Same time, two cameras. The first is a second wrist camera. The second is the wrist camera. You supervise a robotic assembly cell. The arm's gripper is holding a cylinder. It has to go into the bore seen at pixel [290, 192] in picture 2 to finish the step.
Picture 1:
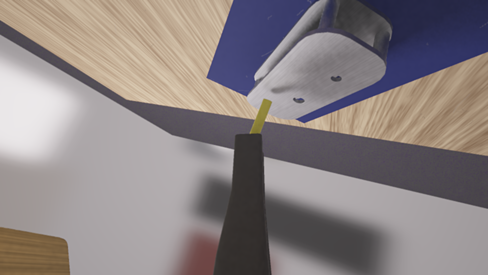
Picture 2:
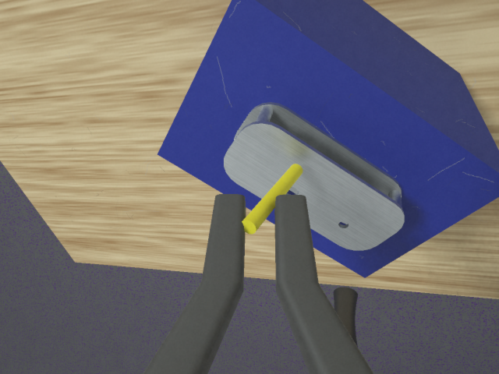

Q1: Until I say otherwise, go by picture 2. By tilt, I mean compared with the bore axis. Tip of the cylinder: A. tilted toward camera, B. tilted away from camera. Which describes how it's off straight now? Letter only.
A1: B
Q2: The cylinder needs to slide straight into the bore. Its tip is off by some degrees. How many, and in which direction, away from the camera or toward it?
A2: 5 degrees, away from the camera.
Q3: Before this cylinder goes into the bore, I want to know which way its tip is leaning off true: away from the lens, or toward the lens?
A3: Away from the lens
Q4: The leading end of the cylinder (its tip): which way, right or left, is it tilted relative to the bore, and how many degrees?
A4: Right, 15°
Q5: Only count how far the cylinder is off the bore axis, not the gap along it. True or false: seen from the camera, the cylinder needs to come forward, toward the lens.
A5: False
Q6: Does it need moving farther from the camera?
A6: Yes.
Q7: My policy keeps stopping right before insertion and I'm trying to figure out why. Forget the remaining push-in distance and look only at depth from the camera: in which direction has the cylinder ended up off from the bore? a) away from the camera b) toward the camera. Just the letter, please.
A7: b
